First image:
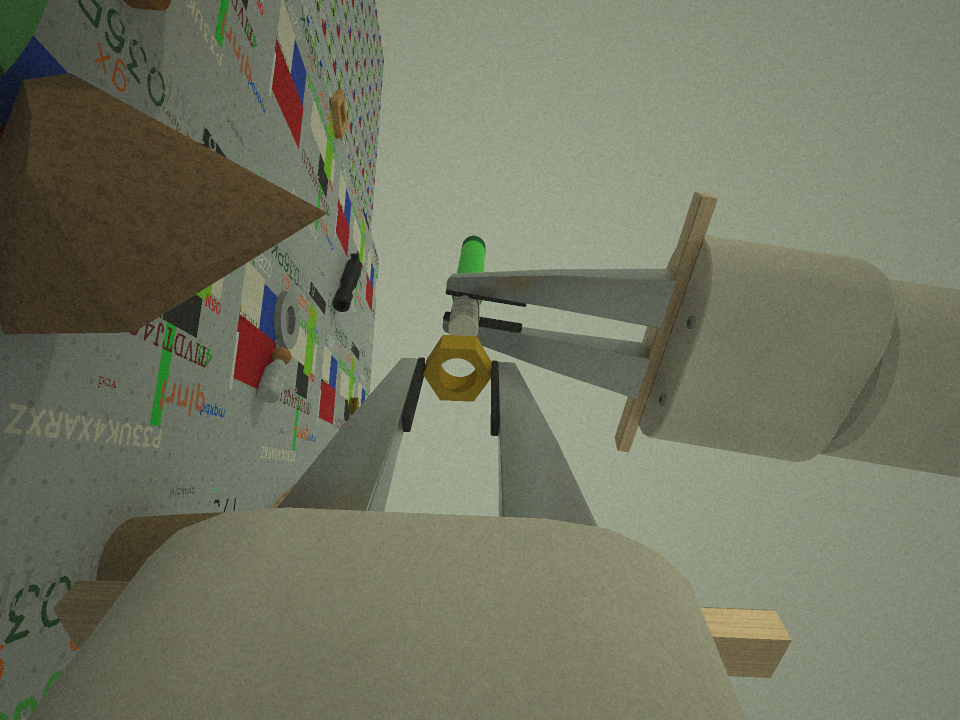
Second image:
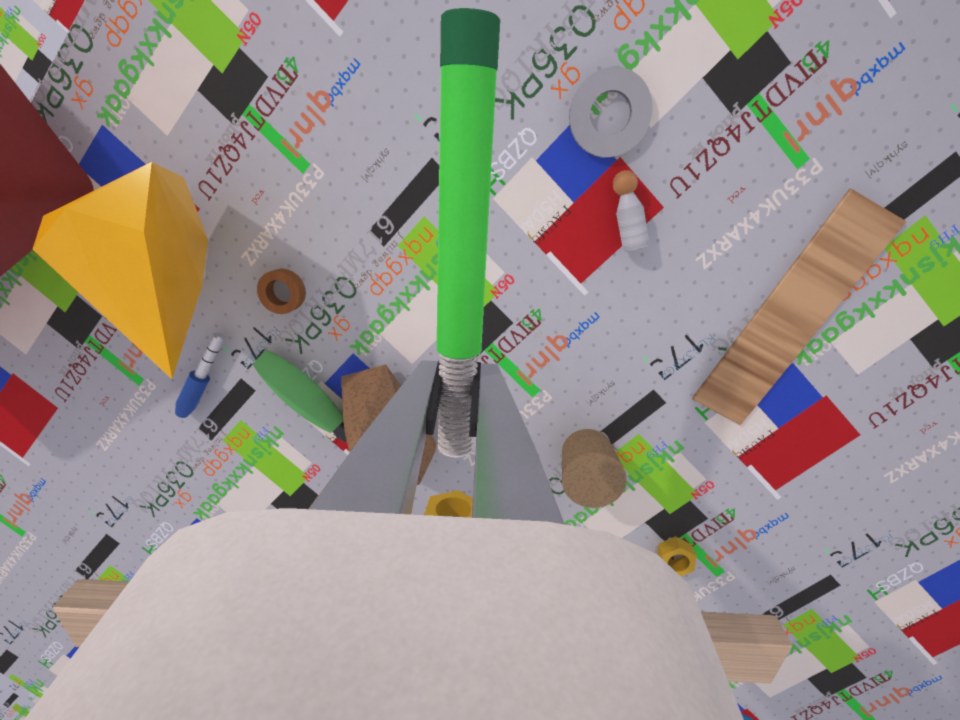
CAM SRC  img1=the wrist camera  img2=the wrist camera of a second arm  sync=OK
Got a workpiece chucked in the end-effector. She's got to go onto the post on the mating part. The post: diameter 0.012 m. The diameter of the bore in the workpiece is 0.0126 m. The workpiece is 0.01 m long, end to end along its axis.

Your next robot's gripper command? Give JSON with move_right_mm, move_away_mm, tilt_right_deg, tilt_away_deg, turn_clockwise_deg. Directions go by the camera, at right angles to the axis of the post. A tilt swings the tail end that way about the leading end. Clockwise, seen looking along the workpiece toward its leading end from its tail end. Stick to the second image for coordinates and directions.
{"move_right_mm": 0.0, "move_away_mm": 0.0, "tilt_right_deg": 0, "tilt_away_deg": 0, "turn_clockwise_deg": 0}
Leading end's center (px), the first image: (459, 360)
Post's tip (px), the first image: (463, 329)
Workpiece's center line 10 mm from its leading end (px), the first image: (457, 375)
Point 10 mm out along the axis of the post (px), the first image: (461, 341)
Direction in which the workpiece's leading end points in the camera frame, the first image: [0.02, -0.48, 0.88]
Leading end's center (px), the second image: (453, 508)
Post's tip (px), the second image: (455, 448)
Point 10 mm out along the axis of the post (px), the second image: (454, 472)
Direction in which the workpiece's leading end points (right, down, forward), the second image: [0.05, -0.92, -0.40]
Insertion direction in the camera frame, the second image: [0.05, -0.92, -0.40]
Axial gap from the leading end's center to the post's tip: 25.3 mm
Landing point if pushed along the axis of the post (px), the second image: (455, 448)
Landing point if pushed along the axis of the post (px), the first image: (463, 329)
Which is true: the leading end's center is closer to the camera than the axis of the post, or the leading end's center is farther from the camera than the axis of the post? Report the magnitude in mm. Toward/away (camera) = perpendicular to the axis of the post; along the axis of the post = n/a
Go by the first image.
0.0 mm
